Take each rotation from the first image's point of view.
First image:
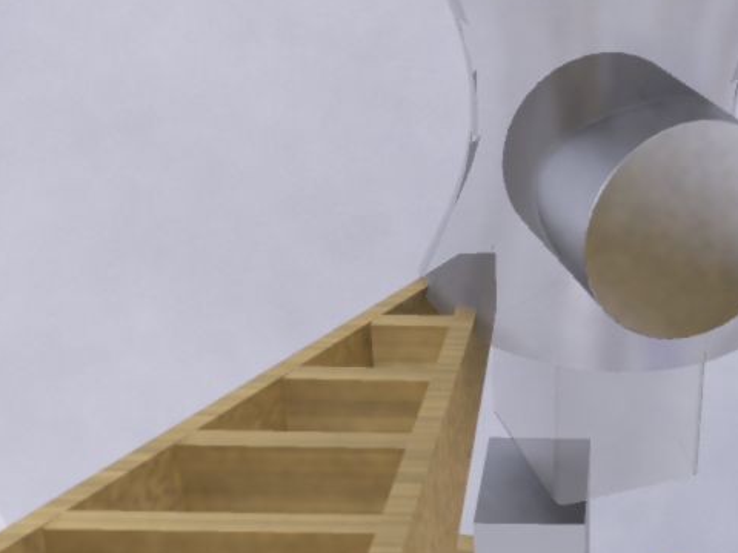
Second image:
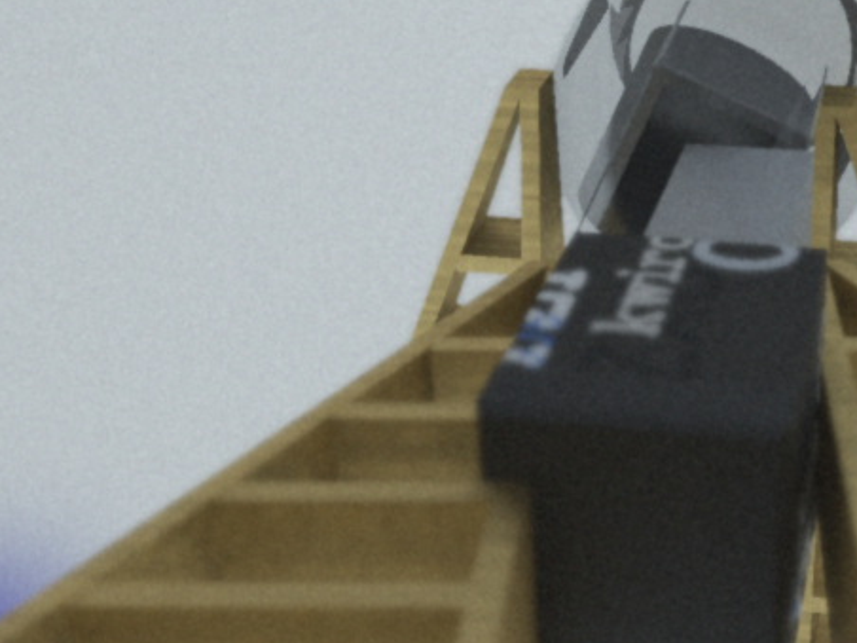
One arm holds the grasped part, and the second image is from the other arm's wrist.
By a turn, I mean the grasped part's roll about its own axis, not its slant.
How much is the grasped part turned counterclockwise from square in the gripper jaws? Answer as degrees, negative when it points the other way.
+24
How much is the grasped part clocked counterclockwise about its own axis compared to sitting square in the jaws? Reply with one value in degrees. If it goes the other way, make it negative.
+24
